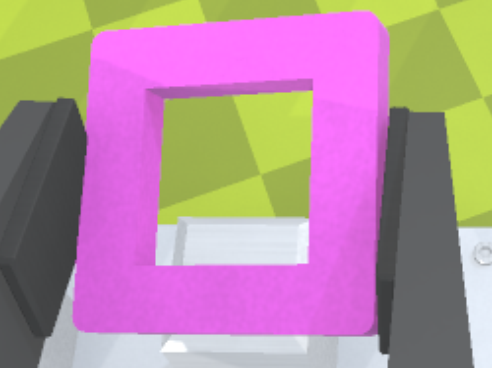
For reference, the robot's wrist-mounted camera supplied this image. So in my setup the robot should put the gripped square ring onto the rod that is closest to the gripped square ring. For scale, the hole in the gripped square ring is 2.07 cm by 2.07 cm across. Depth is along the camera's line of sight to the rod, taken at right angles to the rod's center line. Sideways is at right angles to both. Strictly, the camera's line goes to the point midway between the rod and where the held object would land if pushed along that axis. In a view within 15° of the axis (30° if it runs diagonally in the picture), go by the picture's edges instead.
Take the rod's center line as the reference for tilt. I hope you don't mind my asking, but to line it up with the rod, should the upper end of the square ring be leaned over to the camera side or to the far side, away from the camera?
Far side

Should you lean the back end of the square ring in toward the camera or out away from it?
away

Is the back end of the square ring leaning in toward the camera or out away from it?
toward

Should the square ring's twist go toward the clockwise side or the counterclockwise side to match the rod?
counterclockwise

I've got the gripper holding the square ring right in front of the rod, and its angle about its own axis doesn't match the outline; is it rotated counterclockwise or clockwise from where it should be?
It's rotated 2° clockwise from where it should be.

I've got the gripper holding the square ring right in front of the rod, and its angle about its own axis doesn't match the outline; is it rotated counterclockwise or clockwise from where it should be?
It's rotated 2° clockwise from where it should be.

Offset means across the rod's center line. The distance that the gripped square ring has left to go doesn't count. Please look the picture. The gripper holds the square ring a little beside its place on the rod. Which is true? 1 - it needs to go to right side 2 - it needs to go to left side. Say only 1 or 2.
2

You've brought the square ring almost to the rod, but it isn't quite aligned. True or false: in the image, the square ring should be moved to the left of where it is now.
True

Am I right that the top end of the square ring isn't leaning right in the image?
Yes

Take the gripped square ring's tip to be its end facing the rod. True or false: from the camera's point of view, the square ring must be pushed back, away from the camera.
False

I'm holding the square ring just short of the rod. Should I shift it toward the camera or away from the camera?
I should shift it toward the camera.
